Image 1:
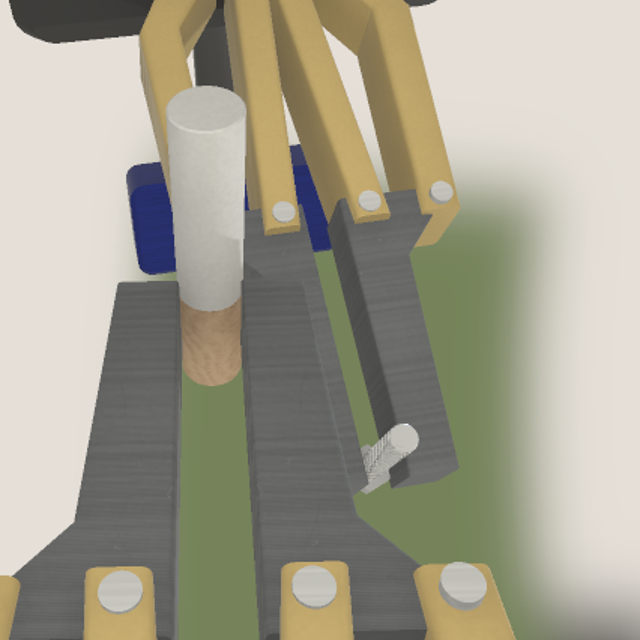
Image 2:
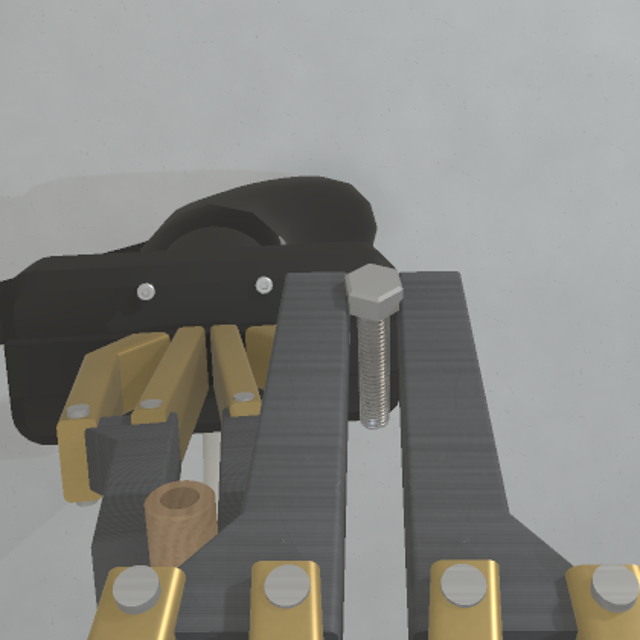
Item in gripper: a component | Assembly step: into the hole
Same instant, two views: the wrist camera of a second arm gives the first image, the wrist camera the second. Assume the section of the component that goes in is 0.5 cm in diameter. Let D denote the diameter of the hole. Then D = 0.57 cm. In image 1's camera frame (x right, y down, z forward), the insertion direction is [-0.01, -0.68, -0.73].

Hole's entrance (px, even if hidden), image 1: [211, 363]
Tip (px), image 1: [404, 437]
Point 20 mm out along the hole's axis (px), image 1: [213, 427]
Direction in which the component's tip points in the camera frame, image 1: [0.05, -0.39, -0.92]
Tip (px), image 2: [374, 419]
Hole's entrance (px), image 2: [179, 497]
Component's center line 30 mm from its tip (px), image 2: [373, 280]
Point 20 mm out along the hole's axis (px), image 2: [168, 373]
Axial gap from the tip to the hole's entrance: 2 mm
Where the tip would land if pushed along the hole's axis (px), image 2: [374, 432]
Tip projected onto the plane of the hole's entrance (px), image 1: [406, 429]

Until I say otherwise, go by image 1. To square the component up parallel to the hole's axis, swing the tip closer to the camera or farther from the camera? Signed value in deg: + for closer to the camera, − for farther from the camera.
-19.3

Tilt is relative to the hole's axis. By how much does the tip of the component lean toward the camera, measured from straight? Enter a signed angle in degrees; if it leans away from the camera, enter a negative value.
19.3°

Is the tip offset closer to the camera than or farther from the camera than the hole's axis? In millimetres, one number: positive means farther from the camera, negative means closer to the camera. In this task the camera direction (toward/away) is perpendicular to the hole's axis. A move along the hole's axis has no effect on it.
-8

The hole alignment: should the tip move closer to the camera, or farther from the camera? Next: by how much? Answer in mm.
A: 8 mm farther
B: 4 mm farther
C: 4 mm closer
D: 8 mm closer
A

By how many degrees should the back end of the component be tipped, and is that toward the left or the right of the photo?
7.1°, toward the right.

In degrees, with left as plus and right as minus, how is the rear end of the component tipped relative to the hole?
+7.1°

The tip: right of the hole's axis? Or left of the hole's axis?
Right

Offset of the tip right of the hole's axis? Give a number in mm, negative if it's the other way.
33
